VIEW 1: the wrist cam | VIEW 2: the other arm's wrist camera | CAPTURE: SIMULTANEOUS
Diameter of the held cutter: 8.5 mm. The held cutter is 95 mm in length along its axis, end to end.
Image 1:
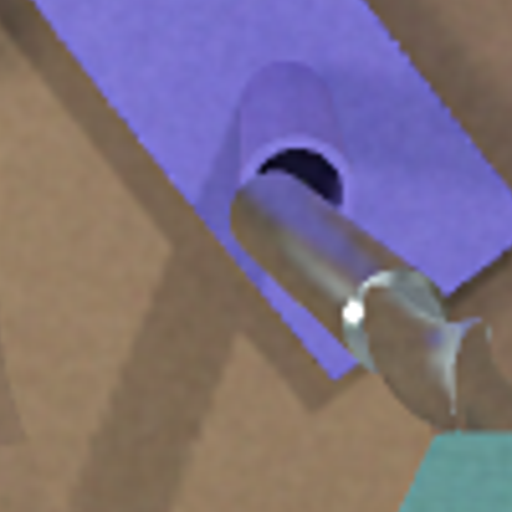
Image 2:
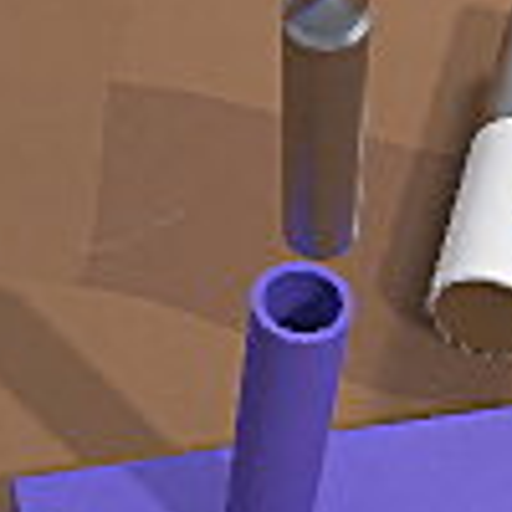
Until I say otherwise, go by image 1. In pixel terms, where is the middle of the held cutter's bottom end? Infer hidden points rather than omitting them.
(270, 214)
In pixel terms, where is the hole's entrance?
(297, 193)
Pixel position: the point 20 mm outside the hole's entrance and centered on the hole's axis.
(303, 237)
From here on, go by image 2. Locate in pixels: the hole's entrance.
(302, 301)
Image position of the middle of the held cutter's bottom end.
(319, 230)
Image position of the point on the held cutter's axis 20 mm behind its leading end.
(322, 135)
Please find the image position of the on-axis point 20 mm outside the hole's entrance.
(320, 184)
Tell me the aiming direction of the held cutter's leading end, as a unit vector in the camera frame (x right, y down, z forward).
[0.07, 0.36, 0.93]
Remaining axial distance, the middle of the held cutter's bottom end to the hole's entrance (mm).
9.6 mm
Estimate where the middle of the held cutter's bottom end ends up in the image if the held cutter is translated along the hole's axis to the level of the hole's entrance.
(311, 284)
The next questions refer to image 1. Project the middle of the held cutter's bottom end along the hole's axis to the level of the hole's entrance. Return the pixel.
(269, 194)
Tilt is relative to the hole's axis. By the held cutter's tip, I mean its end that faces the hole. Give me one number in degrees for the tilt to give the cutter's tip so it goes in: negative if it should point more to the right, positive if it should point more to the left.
-12°
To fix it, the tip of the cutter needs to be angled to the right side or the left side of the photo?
It needs to be angled to the right side.
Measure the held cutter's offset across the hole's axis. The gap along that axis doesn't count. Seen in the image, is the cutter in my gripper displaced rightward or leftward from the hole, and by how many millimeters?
Leftward, 2.8 mm
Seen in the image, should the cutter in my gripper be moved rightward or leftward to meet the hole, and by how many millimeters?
Rightward, 2.8 mm
